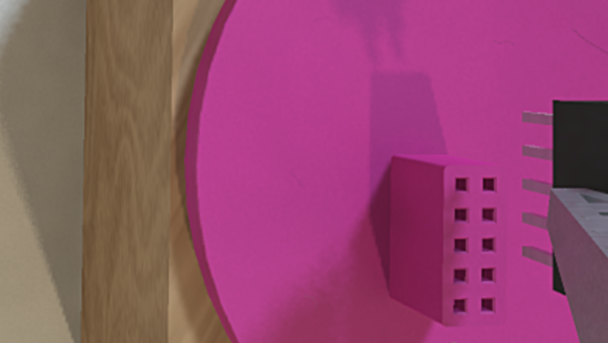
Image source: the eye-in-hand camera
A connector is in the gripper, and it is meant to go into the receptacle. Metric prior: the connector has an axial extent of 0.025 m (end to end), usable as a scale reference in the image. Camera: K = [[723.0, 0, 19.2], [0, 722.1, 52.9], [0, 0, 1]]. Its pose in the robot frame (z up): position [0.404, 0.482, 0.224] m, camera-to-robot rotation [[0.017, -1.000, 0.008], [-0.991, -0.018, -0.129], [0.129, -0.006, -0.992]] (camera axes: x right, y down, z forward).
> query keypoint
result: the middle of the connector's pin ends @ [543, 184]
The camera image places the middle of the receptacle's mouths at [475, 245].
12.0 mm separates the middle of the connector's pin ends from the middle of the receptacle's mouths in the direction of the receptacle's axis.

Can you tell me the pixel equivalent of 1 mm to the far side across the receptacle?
5.4

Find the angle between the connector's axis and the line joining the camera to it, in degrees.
36 degrees

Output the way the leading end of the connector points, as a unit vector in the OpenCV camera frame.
[0.01, 0.01, 1.00]

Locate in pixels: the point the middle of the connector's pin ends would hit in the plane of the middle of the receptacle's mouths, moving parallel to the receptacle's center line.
[483, 171]

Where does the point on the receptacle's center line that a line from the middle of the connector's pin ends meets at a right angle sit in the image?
[534, 266]

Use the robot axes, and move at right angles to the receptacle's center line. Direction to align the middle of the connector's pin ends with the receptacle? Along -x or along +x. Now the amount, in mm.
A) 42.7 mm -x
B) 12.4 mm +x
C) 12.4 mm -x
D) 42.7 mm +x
C

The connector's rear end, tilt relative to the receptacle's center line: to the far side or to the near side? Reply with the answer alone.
Near side

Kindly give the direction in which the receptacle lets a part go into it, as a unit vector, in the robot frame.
[0.00, 0.00, -1.00]

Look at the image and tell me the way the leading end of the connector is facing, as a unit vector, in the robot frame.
[0.00, -0.14, -0.99]

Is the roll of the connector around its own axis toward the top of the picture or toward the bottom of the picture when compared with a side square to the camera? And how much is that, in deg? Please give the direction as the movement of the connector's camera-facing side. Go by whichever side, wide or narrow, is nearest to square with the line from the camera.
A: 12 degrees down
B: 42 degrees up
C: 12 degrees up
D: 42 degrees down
A

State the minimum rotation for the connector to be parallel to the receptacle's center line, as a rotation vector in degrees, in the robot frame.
[8, 0, 0]

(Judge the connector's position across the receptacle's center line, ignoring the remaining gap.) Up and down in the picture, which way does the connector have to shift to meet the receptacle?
Down

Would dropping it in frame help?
Yes

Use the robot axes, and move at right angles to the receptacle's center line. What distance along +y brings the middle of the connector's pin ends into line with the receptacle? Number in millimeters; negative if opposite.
1.4
